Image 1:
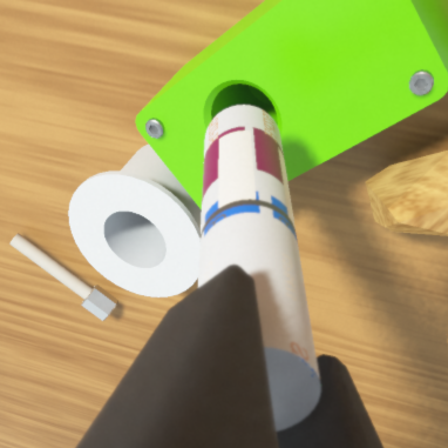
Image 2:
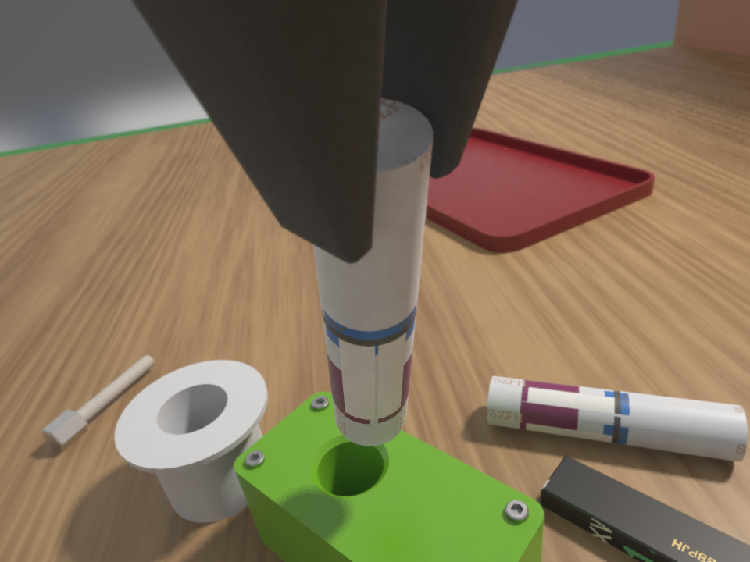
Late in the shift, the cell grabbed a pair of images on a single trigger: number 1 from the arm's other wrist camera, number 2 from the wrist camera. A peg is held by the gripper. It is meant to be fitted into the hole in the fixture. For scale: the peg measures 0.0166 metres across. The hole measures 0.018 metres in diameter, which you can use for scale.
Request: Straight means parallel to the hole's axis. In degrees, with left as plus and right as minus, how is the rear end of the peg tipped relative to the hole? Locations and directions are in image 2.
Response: -4°

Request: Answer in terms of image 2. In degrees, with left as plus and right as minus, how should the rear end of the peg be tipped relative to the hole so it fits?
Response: +4°

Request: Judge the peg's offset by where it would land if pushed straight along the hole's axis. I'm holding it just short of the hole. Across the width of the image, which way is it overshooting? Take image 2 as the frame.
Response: To the right.

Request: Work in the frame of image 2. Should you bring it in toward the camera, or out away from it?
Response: Out away from it

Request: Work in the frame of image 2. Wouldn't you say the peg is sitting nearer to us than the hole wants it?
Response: Yes

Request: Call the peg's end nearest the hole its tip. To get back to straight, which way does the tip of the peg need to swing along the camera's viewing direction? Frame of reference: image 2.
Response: Toward the camera

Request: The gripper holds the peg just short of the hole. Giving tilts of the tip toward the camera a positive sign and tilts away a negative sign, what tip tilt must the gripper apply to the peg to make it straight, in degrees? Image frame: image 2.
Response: +19°

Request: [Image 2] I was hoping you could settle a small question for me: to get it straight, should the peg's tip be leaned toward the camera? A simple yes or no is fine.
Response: Yes
